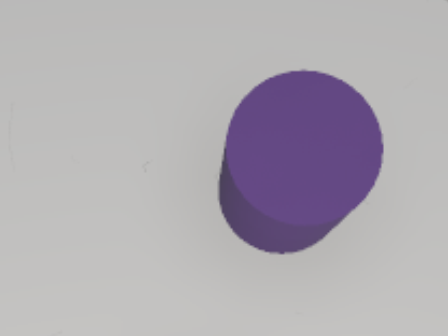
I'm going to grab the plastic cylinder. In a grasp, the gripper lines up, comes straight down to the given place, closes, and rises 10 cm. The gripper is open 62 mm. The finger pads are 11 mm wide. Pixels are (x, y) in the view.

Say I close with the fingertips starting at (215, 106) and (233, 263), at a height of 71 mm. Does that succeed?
No
